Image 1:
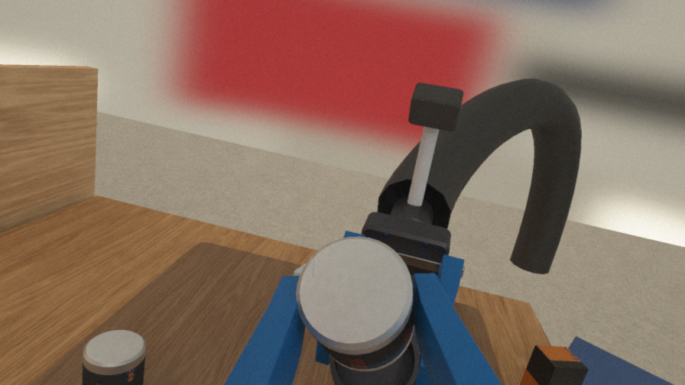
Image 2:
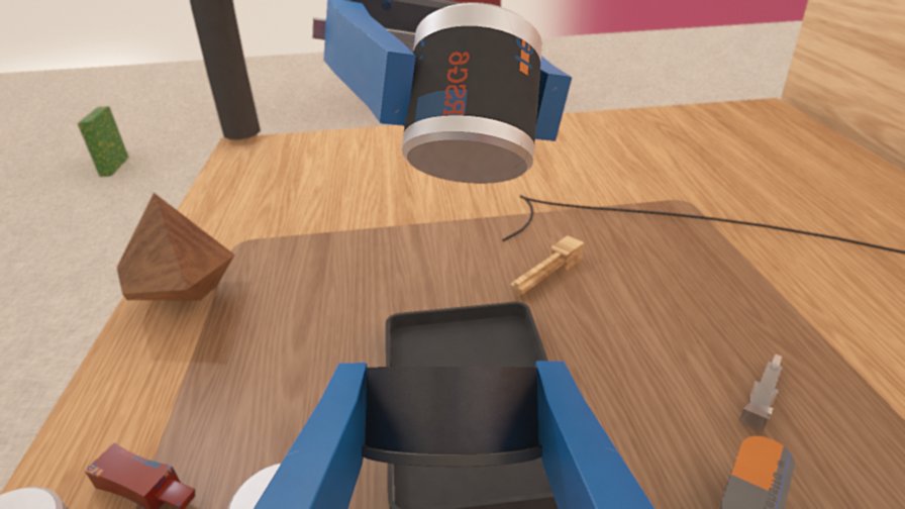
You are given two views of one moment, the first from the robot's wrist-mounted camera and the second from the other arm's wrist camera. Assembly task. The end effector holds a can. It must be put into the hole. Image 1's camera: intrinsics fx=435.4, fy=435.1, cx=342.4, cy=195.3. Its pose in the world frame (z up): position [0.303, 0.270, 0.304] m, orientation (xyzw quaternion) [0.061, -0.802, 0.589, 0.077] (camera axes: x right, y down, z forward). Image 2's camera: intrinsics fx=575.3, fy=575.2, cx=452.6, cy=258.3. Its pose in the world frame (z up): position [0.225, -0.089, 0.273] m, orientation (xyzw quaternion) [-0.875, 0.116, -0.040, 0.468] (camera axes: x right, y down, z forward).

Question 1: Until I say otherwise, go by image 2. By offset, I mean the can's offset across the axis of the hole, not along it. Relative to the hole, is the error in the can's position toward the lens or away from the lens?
Toward the lens
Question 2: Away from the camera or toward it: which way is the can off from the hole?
toward
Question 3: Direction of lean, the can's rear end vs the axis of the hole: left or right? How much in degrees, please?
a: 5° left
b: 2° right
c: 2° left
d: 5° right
d
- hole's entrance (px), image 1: (374, 356)
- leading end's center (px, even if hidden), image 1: (365, 321)
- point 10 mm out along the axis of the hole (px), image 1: (374, 353)
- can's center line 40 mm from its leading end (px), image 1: (355, 294)
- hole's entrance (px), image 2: (452, 367)
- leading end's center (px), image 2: (466, 163)
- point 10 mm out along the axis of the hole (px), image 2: (452, 337)
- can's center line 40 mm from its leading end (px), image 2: (476, 58)
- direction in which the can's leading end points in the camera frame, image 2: [-0.10, 0.98, -0.19]
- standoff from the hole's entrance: 69.5 mm
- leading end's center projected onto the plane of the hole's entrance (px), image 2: (467, 367)
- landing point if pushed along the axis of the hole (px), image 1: (367, 347)
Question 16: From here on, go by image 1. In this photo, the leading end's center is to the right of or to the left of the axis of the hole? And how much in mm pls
left, 3.7 mm
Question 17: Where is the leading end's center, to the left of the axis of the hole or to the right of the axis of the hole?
left
